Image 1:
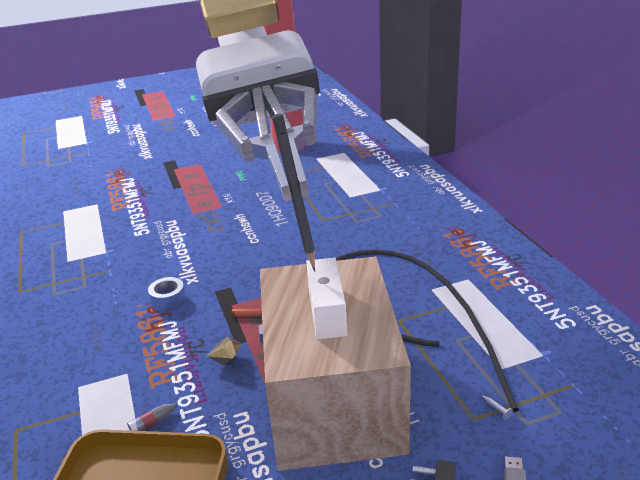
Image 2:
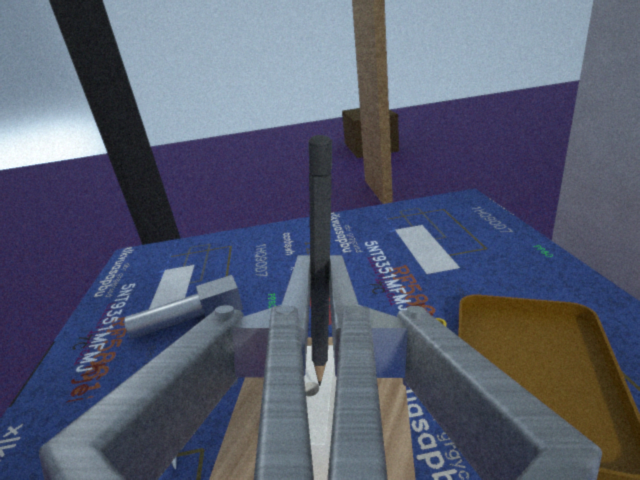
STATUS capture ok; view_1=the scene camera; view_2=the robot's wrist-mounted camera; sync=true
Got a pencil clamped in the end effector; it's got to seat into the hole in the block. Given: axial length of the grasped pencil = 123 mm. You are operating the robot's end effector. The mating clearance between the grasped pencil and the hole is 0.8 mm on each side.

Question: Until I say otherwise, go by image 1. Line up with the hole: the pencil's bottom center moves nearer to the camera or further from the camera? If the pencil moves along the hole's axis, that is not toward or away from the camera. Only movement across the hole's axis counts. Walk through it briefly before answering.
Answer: Image 1: bottom at (314, 271), hole at (323, 280)
Image 2: bottom at (319, 385), hole at (310, 389)
Let g be the gap along the axis, d the offset away from image 1's camera, and s the offset to the right in image 1
s ≈ -6.2 mm
In image 1 it looks 7.1 mm out along the axis: 0.82 g + 0.58 d = 7.1
In image 2 it looks 0.7 mm out along the axis: 0.67 g - 0.7 d + 0.25 s = 0.7
Solving: g = 6.5 mm, d = 3.0 mm
Answer: Nearer

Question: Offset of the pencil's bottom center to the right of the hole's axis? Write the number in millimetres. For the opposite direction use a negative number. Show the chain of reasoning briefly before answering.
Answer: Bottom at (314, 271), hole at (323, 280)
Gap along the axis ≈ 6.5 mm
Pushed straight in, it lands at (315, 278)
Its miss has a component of 8.3 px to the left
Scale that way ≈ 1.34 px/mm
Offset = 8.3 / 1.34 = 6.2 mm
Answer: -6.2

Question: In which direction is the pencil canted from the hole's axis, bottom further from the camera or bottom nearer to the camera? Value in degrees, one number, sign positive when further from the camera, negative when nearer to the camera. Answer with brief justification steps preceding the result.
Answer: If it were straight, the pencil would be seen about 56° from end-on
It's seen about 59° from end-on
Its tail end leans 59 - 56 = 3° further from the camera, so its bottom points nearer to the camera
Answer: -3
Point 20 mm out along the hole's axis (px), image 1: (322, 258)
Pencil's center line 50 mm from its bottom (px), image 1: (300, 212)
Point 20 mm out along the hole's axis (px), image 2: (304, 359)
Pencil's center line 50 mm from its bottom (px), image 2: (319, 308)
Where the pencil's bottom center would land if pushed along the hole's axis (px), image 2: (321, 394)
